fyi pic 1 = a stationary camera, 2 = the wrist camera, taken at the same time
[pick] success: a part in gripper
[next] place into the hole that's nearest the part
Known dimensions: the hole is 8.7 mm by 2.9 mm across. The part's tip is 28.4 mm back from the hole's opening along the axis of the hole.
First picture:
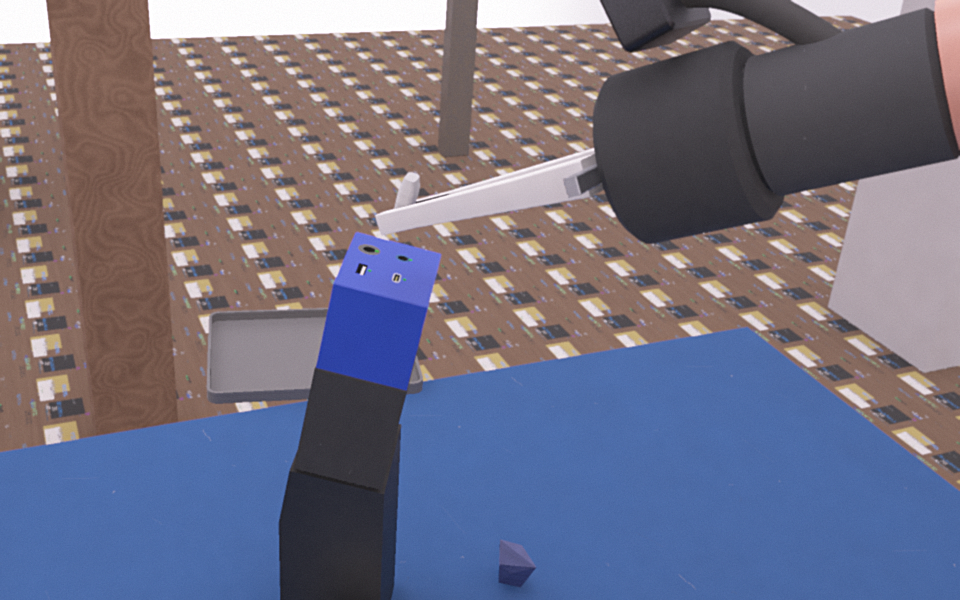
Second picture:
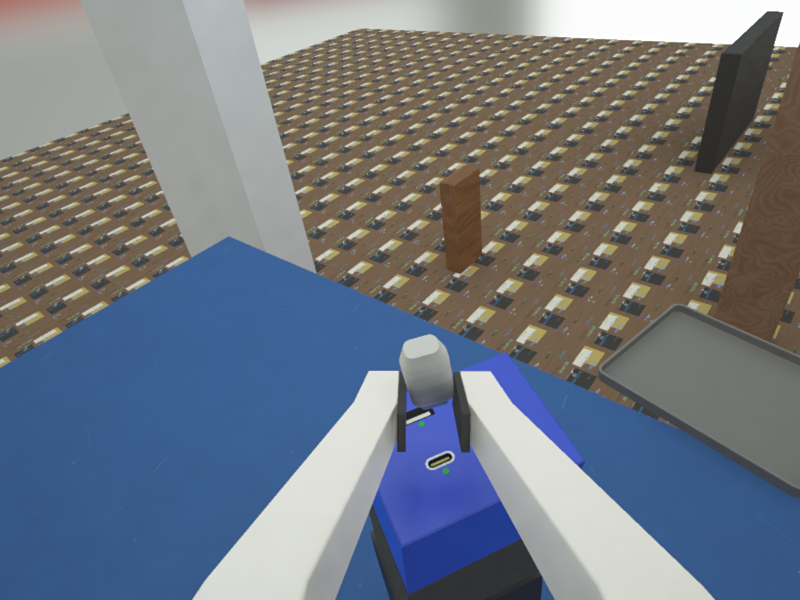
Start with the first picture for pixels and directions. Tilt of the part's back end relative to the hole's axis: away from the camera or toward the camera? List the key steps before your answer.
If it were straight, the part would be seen about 66° from end-on
It's seen about 58° from end-on
Its back end leans 66 - 58 = 8° toward the camera, so its tip points away from the camera
So: toward
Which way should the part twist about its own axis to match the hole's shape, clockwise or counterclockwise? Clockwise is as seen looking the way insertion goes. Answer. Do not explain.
counterclockwise
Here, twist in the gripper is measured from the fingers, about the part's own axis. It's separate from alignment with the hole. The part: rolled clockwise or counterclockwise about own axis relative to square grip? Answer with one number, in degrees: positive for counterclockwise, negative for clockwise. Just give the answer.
+13
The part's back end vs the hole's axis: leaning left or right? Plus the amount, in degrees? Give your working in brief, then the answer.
Tip at (400, 227)
30 mm back along its center line: (411, 177)
If it were straight, that would be at (412, 174)
The difference has a component of 0.0 px right
At about 2.01 px/mm, that's 0.0 / 2.01 = 0.0 mm
Its back end leans asin(0.0 / 30) = 0° that way
So: 0 degrees
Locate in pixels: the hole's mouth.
(396, 278)
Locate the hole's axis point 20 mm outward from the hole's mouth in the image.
(404, 244)
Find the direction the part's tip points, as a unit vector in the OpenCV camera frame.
[-0.24, 0.79, 0.57]
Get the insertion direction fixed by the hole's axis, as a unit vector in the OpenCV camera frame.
[-0.24, 0.86, 0.46]
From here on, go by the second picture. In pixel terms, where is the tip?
(435, 403)
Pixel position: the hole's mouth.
(440, 460)
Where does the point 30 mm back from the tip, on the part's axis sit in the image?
(421, 347)
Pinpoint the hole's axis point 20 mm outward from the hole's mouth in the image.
(440, 430)
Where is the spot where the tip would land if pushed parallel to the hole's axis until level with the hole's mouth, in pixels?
(435, 449)
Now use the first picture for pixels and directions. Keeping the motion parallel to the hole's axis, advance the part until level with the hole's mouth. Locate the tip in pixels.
(388, 275)
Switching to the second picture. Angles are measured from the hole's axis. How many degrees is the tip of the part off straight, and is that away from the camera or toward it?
4°, away from the camera
